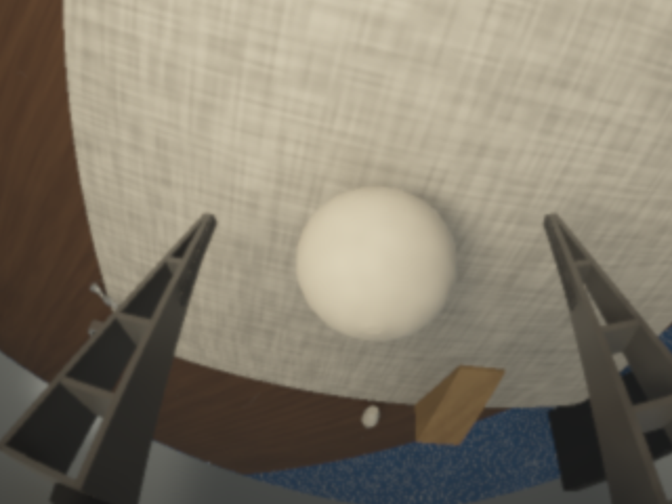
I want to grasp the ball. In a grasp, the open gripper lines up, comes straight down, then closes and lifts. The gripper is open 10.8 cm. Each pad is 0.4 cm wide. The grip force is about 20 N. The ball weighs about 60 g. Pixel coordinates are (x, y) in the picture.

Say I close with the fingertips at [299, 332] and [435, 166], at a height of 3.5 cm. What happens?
It's held firmly, and lifts cleanly.
